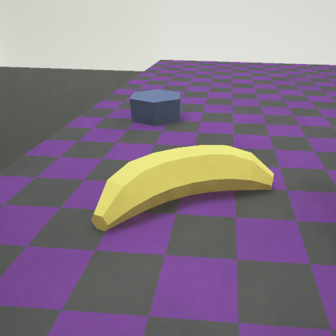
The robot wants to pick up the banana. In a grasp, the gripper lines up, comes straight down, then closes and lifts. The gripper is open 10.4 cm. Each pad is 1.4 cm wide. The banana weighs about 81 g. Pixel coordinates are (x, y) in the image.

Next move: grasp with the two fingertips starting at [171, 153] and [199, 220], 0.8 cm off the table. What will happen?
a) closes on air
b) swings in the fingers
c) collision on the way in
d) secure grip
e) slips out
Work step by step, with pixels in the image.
Way in: clear.
The fingers overlap it by 2.3 cm from their tips.
Width at the pads: 3.8 cm
Once gripped, the pads press on it about 10° from head-on.
Weight: about 81 g
Center of mass: [185, 176], 0.5 cm horizontally from the middle of where it's gripped
The pads can hold that.
Answer: d
